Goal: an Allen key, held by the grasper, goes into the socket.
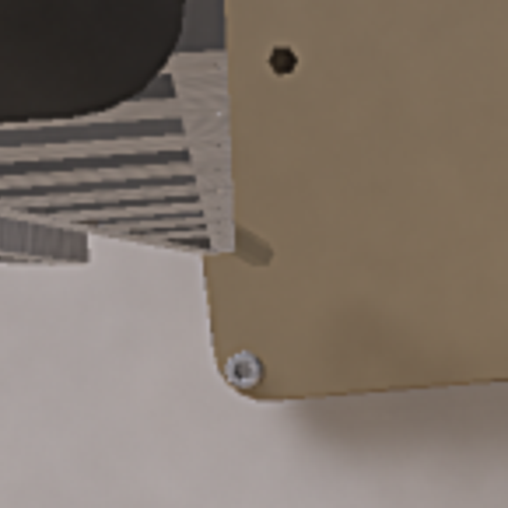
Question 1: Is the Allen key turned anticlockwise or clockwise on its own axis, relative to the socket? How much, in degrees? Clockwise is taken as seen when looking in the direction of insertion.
Unclear from this view: somewhere between 7 degrees clockwise and 25 degrees anticlockwise. I'd look again from closer, or from another side.

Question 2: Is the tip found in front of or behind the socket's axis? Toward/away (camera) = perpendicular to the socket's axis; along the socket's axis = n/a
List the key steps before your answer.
Tip at (261, 254), socket at (282, 60)
Gap along the axis ≈ 13.1 mm
Pushed straight in, it lands at (295, 257)
Its miss has a component of 65.5 px toward the viewer
Scale that way ≈ 6.26 px/mm
Offset = 65.5 / 6.26 = 10.5 mm
=> in front

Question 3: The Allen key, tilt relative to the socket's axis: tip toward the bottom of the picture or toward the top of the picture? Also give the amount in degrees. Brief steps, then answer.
Tip at (261, 254)
10 mm back along its center line: (234, 238)
If it were straight, that would be at (230, 251)
The difference has a component of 13.4 px toward the top of the picture
At about 7.11 px/mm, that's 13.4 / 7.11 = 1.9 mm
Its tail end leans asin(1.9 / 10) = 11° that way, so its tip points toward the bottom of the picture
=> 11 degrees down

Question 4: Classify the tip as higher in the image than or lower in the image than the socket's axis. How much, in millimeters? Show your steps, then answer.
Tip at (261, 254), socket at (282, 60)
Gap along the axis ≈ 13.1 mm
Pushed straight in, it lands at (295, 257)
Its miss has a component of 183.7 px toward the bottom of the picture
Scale that way ≈ 6.23 px/mm
Offset = 183.7 / 6.23 = 29.5 mm
=> 29.5 mm lower

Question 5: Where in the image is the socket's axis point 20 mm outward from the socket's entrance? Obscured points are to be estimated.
(225, 29)

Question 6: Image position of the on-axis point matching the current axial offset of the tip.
(246, 41)
